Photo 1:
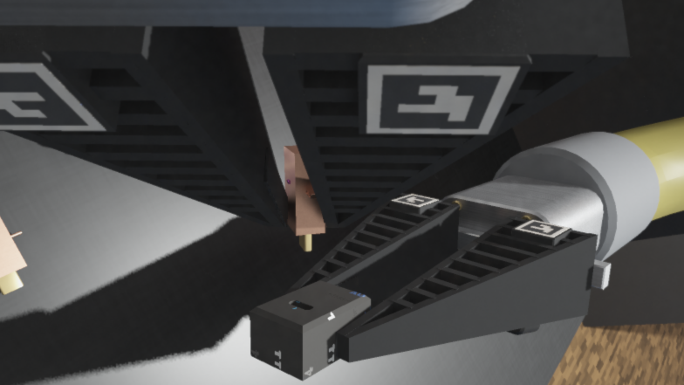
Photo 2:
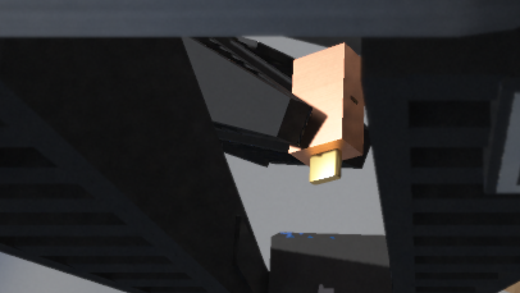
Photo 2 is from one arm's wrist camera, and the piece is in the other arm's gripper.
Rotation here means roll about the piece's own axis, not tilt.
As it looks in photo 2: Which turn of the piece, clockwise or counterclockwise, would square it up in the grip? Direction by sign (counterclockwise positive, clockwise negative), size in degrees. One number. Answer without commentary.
+20
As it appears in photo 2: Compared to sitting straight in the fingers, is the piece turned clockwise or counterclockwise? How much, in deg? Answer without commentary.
20° clockwise
